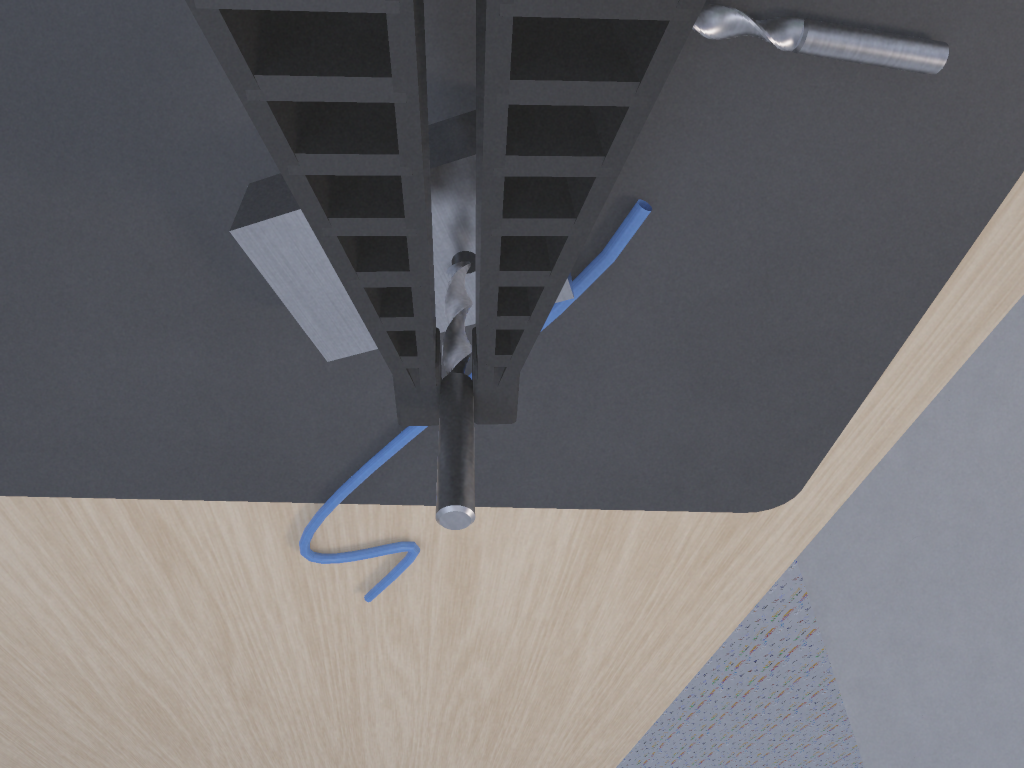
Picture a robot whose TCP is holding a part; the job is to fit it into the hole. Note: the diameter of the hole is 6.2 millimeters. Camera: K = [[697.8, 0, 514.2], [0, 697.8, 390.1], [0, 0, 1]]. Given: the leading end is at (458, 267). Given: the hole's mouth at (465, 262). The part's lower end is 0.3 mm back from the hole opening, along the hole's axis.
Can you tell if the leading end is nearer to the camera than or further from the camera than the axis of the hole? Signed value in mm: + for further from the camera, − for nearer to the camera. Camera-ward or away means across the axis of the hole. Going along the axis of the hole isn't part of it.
1.3
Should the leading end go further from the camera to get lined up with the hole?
No
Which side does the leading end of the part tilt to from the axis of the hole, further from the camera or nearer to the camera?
Further
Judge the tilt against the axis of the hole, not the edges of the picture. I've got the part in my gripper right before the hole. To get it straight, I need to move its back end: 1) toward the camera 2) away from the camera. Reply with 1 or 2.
2
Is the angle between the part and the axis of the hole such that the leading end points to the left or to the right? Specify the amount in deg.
1° left
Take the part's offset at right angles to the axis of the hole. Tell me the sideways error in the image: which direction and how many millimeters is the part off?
Left, 1.5 mm
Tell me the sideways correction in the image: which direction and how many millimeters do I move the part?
Right, 1.5 mm
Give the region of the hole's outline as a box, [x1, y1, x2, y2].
[451, 250, 480, 273]
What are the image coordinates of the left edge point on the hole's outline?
(451, 261)
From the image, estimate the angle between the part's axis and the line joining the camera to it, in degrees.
34
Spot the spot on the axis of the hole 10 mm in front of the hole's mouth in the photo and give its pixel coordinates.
(465, 292)
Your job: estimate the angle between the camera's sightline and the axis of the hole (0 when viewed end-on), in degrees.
38
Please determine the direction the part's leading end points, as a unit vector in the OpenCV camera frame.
[-0.05, -0.69, 0.72]
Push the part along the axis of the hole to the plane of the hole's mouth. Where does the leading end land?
(458, 267)
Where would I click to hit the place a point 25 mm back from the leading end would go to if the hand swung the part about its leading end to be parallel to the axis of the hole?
(455, 348)
